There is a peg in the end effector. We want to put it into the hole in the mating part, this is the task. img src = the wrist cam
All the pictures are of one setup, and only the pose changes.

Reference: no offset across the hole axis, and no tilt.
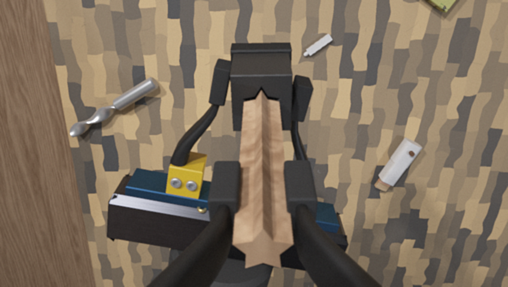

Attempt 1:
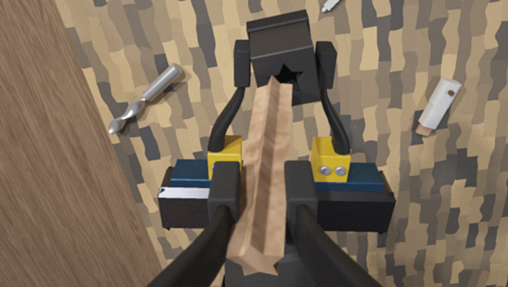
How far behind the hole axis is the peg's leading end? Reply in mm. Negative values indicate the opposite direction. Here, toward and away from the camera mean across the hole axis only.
0.1
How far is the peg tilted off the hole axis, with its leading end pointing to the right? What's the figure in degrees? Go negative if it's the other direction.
7
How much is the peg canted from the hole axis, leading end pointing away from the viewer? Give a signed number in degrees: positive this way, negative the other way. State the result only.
-2

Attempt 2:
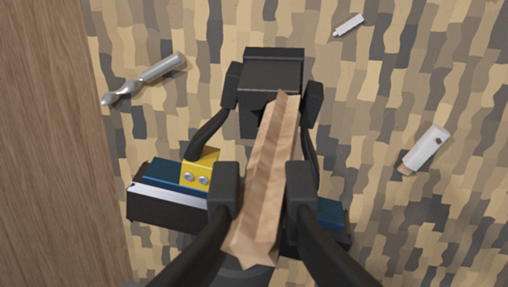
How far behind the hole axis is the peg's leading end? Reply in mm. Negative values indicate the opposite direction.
-7.8
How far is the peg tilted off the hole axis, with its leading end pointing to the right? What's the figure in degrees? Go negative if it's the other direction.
4
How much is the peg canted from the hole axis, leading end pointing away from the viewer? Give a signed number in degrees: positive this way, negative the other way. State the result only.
5

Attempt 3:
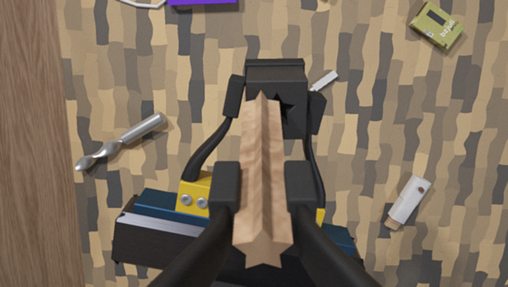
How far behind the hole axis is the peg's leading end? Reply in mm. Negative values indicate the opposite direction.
-2.7
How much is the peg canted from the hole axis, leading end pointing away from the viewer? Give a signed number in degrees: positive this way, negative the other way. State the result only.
-8

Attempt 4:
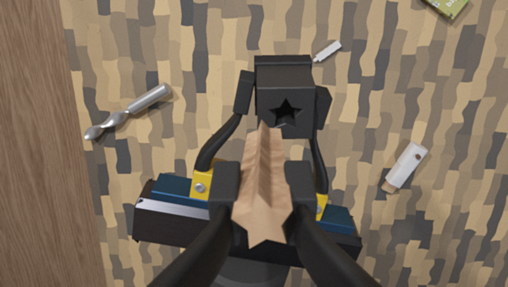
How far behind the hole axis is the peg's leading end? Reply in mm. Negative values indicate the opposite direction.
4.2
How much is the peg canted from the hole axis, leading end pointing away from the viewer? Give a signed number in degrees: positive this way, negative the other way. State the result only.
16

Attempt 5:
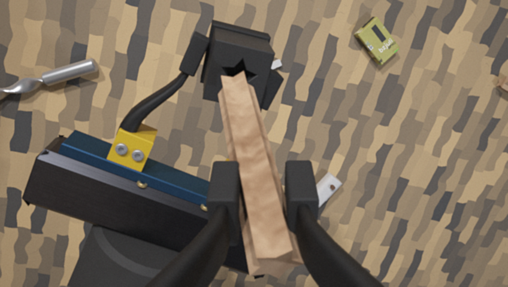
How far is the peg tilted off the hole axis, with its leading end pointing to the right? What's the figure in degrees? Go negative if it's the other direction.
-2
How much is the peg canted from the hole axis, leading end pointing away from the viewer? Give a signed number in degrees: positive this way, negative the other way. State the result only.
-18

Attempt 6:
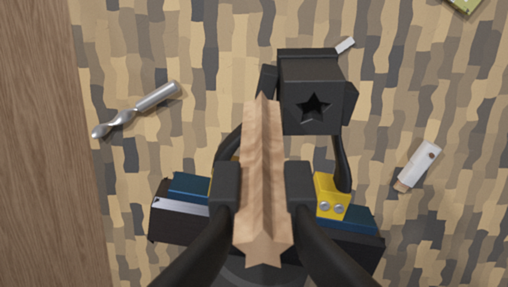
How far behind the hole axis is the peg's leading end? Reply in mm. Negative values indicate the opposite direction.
-6.3
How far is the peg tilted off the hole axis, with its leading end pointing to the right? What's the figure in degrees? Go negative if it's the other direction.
0
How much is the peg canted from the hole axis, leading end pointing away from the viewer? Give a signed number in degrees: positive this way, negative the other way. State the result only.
0

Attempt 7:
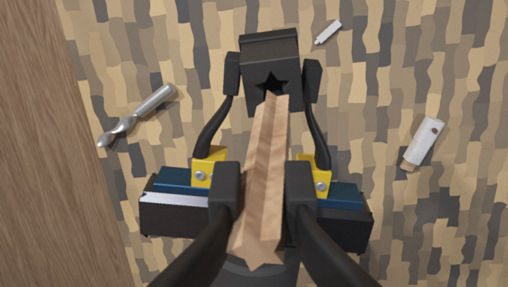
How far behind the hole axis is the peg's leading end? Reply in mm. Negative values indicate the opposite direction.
2.5
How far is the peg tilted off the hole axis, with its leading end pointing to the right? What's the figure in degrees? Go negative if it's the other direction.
5
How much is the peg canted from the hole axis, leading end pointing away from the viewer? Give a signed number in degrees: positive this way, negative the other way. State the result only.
-1
